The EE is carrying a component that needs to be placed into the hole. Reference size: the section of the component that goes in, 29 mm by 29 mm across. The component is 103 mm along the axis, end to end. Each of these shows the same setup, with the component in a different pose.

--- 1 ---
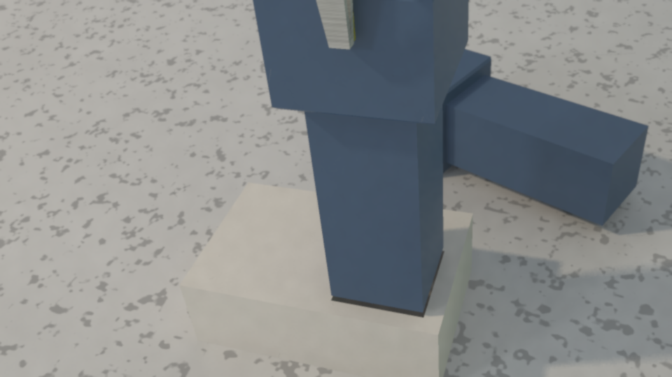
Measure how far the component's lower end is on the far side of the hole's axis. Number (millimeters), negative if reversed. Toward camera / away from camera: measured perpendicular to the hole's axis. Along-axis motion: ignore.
0
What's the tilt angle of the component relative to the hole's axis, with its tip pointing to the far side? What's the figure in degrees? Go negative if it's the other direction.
0
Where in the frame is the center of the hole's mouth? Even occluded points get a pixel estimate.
(389, 275)
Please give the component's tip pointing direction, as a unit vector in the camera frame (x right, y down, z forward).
[0.10, 0.78, 0.62]

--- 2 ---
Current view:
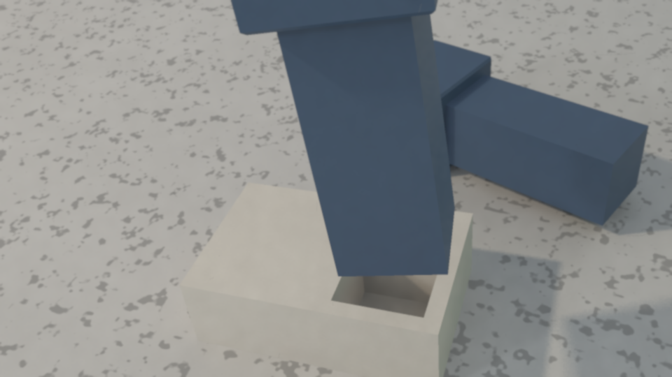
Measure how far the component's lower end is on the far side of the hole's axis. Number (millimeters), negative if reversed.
-17
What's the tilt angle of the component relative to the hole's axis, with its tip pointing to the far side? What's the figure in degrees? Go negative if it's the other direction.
-5
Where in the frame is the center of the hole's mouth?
(389, 275)
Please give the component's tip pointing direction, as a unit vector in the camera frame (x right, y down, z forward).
[0.19, 0.82, 0.54]

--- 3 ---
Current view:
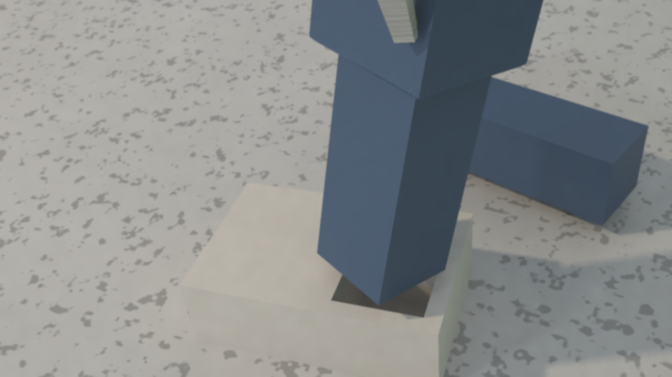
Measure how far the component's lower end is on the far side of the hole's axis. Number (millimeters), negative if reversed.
1
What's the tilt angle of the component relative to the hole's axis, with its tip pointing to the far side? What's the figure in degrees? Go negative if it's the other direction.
-5
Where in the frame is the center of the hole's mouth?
(389, 275)
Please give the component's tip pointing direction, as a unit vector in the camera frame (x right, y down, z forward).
[-0.10, 0.83, 0.55]

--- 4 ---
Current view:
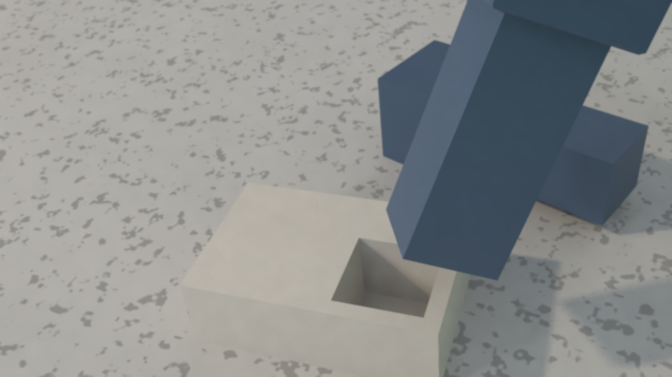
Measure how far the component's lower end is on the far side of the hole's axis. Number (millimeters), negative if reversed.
-5
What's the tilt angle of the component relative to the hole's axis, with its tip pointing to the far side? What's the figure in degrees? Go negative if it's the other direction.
-16
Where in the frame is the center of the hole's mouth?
(389, 275)
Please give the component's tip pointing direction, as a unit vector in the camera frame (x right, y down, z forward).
[-0.31, 0.87, 0.40]

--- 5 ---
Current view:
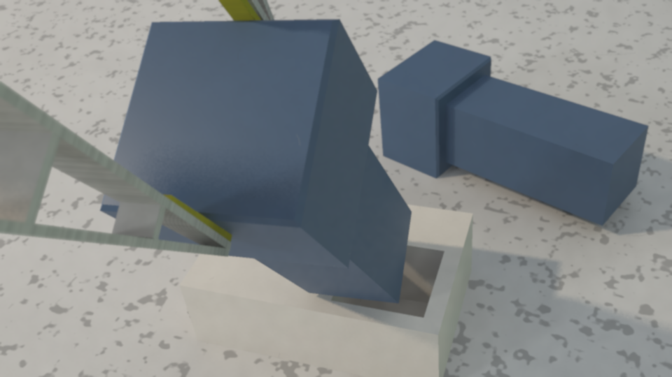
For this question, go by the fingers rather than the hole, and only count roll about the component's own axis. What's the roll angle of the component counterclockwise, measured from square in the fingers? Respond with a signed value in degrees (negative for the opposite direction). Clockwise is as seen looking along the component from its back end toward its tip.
0
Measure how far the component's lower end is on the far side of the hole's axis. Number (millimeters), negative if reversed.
1
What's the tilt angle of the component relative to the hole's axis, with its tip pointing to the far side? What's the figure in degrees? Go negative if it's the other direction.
30
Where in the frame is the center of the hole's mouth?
(389, 275)
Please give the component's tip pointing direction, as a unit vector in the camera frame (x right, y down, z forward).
[0.29, 0.33, 0.90]

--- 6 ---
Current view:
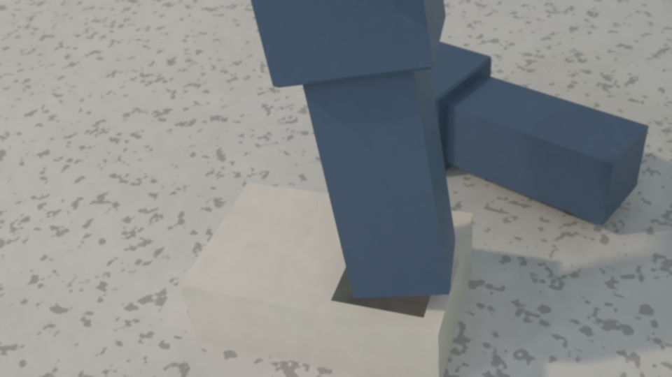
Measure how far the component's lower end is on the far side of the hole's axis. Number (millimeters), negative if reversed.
-2
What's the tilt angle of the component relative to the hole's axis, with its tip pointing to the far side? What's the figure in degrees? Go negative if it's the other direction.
-10
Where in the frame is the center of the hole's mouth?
(389, 275)
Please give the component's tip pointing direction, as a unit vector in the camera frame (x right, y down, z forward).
[0.20, 0.87, 0.46]

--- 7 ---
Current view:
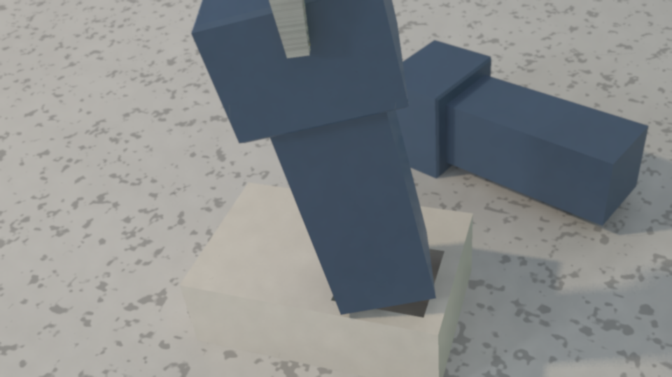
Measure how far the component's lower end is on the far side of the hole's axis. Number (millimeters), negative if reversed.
-3
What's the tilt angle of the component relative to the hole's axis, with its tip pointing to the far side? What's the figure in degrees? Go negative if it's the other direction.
1
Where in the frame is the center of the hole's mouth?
(389, 275)
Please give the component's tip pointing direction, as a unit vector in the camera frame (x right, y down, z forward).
[0.26, 0.74, 0.62]

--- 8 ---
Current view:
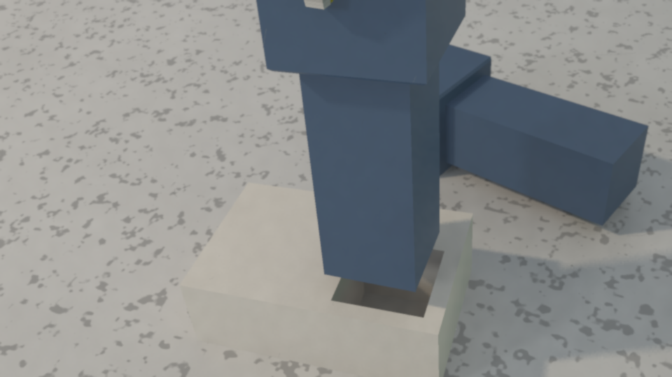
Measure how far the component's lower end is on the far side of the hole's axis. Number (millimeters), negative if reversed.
2
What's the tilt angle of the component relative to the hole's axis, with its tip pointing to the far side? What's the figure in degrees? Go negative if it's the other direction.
-3
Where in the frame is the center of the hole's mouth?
(389, 275)
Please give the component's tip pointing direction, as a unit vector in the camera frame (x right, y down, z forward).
[0.08, 0.81, 0.58]
